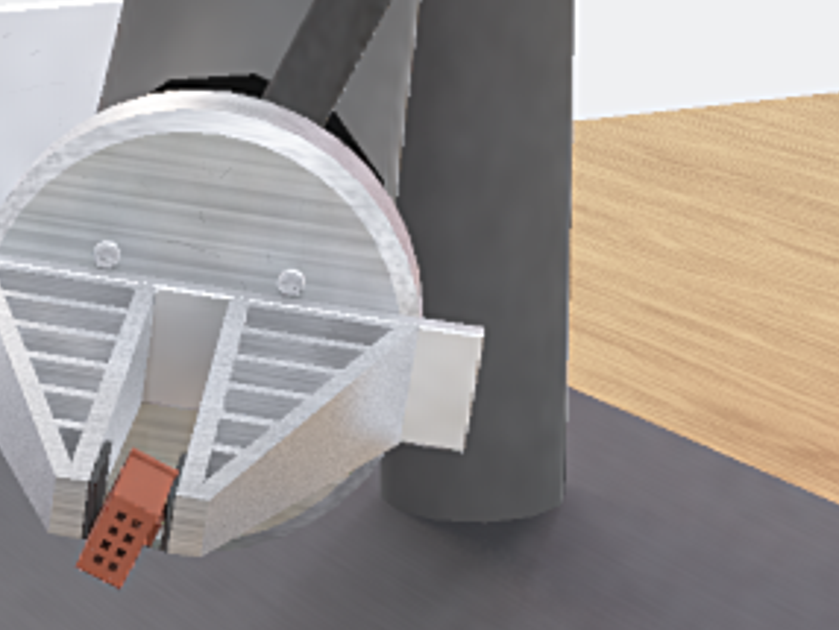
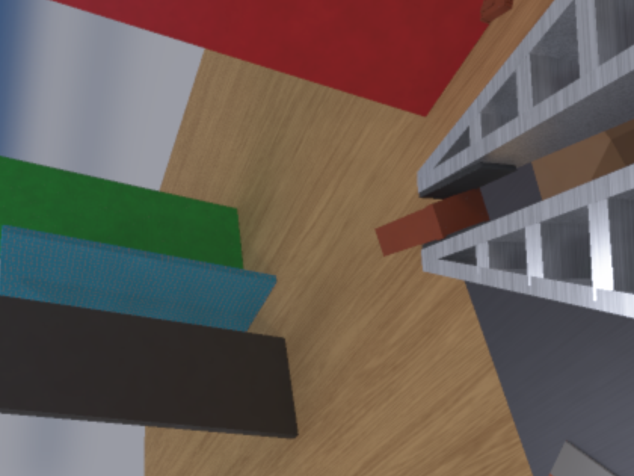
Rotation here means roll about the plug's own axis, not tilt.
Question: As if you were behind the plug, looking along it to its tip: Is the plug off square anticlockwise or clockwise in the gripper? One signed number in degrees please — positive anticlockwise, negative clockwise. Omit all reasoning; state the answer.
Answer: +19
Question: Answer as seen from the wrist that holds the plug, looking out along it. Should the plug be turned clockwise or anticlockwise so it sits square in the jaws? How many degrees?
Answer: Clockwise, 19°
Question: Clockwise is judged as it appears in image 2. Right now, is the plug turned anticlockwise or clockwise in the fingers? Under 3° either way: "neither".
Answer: Anticlockwise
